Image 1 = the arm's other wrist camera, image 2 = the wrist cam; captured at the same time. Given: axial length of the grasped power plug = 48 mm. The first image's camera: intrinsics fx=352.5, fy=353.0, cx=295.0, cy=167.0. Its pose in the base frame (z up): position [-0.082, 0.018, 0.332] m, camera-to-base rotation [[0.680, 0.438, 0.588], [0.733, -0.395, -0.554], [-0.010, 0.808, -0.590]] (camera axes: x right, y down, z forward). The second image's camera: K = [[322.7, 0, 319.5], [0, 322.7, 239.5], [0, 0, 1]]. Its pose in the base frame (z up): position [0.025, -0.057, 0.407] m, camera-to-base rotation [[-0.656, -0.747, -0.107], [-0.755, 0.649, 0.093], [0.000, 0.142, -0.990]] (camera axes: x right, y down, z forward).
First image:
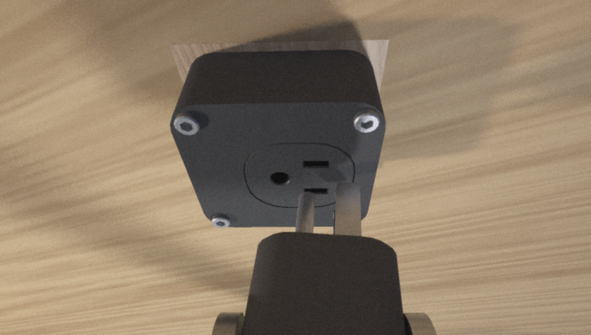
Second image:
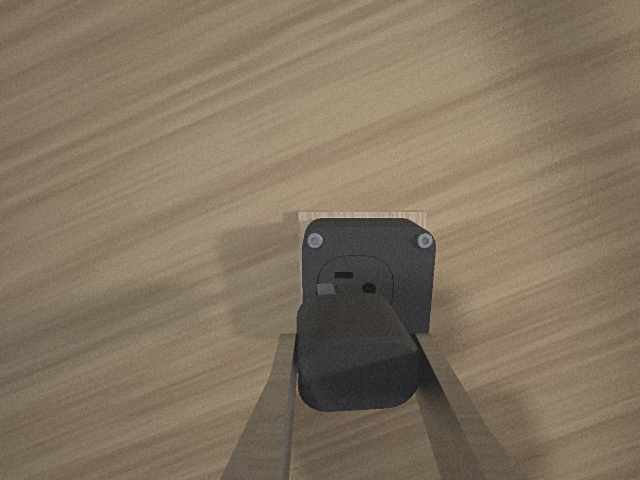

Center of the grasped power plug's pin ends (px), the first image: (327, 196)
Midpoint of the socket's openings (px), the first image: (299, 178)
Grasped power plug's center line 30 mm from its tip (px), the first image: (323, 300)
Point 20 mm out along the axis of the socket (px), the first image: (299, 236)
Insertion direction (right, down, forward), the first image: [0.01, -0.75, 0.66]
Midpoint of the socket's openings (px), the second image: (355, 289)
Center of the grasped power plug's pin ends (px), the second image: (337, 298)
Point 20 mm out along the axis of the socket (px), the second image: (360, 309)
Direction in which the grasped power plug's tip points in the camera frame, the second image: [-0.08, -0.26, 0.96]
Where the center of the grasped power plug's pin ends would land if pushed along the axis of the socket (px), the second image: (336, 291)
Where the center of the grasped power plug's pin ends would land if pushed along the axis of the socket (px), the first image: (326, 176)

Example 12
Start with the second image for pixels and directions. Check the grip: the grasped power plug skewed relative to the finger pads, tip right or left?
Left

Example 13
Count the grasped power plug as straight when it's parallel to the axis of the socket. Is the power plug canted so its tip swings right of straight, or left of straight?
Left

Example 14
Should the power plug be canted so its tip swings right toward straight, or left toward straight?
Right
